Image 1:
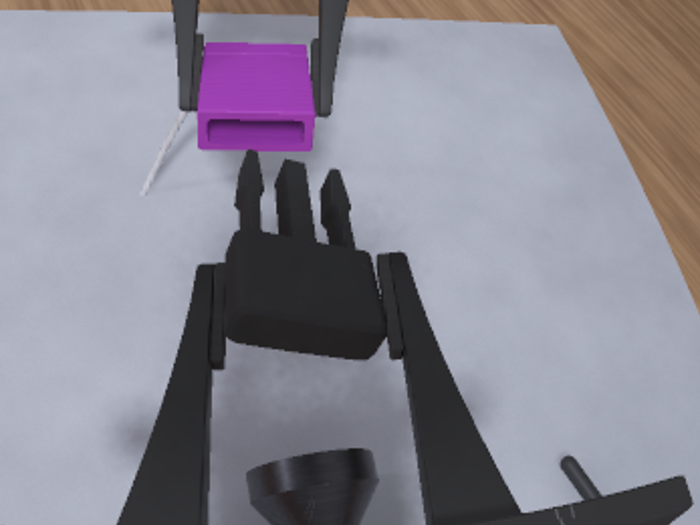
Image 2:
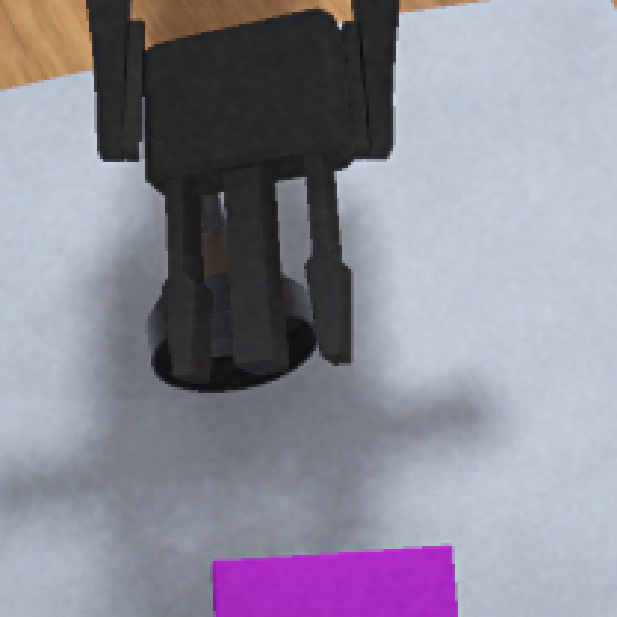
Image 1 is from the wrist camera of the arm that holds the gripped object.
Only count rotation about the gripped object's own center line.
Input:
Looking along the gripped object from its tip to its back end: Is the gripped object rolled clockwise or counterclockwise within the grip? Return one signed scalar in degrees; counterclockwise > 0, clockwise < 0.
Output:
21.7
